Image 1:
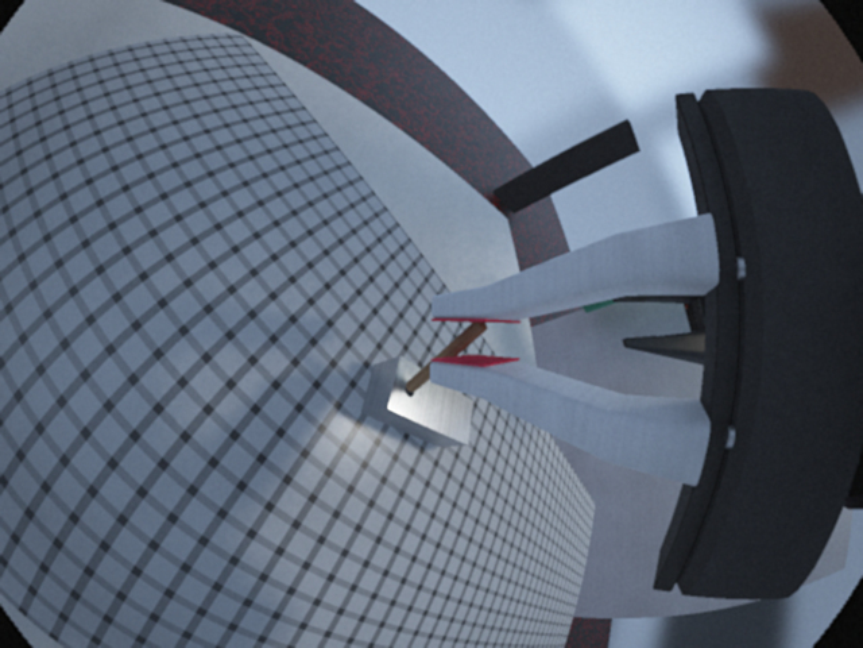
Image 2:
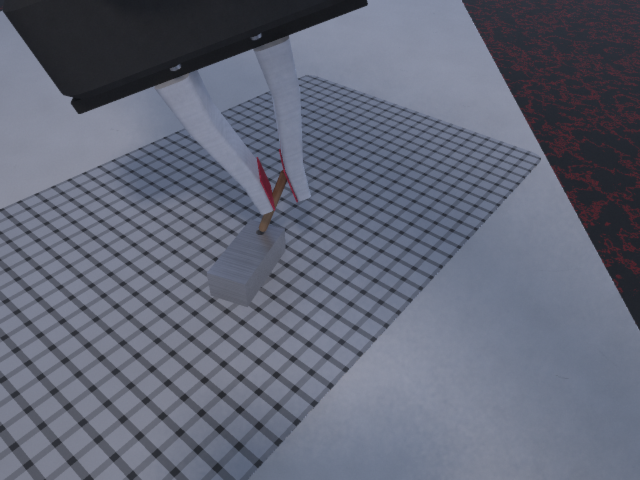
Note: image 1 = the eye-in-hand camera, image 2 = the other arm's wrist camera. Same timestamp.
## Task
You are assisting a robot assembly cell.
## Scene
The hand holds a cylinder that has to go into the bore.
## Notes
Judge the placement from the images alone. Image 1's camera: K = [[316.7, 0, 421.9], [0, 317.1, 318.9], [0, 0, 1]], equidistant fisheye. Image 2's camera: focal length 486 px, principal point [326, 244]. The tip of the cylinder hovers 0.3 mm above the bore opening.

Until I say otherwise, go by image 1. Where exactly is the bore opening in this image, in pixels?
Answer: [409, 390]
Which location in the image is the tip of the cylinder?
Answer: [408, 388]
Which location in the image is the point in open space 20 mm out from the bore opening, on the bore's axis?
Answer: [451, 381]
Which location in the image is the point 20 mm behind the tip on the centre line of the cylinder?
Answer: [442, 359]
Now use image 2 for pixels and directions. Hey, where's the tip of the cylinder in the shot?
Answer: [261, 230]
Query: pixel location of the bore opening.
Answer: [260, 232]
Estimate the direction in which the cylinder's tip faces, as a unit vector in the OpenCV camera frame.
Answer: [-0.38, 0.73, 0.56]
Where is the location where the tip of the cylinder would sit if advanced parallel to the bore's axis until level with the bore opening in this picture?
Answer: [261, 231]
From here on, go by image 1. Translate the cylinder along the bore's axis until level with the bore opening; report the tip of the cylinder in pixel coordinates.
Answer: [408, 388]
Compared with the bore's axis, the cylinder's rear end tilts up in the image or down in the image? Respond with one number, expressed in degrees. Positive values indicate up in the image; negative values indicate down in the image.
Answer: 20.9
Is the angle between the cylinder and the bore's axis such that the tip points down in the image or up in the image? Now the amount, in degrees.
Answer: 20.9 degrees down
